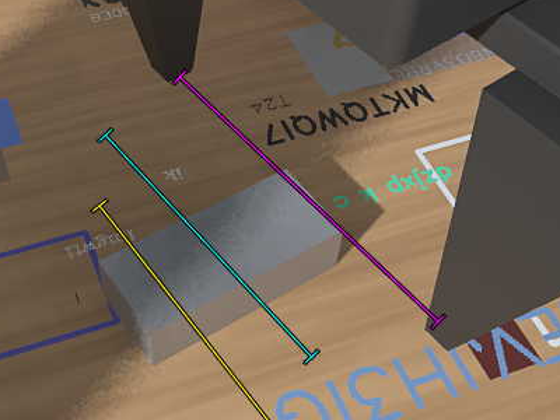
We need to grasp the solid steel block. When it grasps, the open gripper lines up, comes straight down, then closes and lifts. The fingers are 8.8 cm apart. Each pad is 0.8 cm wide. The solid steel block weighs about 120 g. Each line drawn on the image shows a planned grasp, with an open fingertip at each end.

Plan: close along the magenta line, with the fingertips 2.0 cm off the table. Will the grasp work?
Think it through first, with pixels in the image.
Open fingertips: (179, 77) and (438, 321)
Way in: clear.
Between the pads: nothing. They close 0.6 cm short of it.
Answer: No
